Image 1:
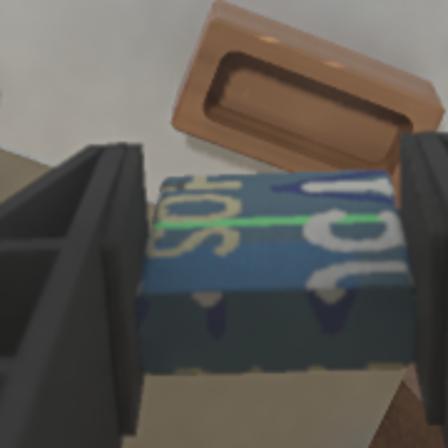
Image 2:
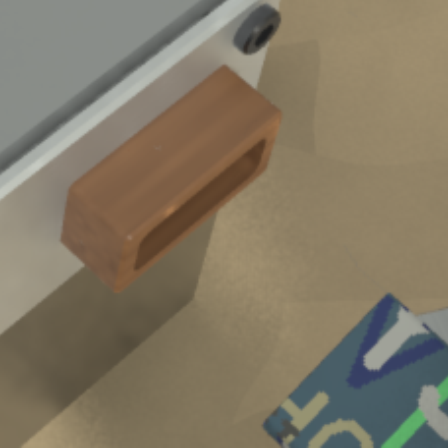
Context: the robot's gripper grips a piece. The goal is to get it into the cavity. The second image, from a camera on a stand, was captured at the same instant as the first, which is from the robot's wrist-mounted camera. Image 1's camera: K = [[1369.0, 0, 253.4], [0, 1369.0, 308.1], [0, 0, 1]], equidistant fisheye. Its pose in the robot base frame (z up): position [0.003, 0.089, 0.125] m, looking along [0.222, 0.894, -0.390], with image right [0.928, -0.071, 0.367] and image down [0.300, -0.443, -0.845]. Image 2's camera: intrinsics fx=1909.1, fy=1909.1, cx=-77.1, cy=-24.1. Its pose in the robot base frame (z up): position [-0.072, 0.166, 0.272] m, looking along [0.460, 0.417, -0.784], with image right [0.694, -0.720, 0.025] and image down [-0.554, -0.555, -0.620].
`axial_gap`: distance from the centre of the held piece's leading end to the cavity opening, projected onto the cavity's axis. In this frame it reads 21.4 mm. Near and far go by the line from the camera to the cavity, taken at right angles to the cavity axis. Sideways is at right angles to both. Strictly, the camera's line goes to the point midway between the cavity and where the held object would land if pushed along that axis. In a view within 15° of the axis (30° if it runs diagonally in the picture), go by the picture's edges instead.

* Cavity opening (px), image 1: (308, 117)
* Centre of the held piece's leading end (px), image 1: (276, 209)
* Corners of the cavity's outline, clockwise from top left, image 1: (225, 45), (418, 120), (387, 187), (197, 116)
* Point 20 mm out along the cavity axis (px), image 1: (318, 185)
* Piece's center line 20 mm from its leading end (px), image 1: (276, 311)
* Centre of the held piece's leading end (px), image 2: (327, 362)
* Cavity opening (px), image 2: (201, 203)
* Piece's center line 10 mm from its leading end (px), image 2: (399, 429)
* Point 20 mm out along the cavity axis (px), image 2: (339, 325)
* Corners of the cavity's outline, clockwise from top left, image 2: (140, 239), (268, 133), (257, 170), (132, 275)
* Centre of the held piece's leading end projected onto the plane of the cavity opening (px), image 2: (180, 231)
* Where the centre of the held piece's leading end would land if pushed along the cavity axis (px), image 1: (272, 133)
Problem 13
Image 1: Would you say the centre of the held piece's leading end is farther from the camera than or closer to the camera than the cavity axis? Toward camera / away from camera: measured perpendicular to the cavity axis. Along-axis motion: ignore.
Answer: Farther
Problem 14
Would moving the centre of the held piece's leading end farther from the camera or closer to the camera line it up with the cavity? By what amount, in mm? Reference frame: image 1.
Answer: Closer, 1.3 mm
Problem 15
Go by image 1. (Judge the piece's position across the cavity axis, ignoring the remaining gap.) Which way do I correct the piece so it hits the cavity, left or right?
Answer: right
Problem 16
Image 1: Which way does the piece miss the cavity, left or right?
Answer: left
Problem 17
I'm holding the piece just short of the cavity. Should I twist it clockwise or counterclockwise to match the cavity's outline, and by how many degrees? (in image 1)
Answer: Clockwise, 24 degrees.
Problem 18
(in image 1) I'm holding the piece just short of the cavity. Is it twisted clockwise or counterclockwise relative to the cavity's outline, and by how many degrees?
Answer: Counterclockwise, 24 degrees.
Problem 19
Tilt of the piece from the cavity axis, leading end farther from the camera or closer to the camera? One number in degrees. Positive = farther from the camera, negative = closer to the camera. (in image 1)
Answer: -1
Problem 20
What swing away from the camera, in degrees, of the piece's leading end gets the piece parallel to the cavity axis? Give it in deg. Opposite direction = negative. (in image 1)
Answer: 1
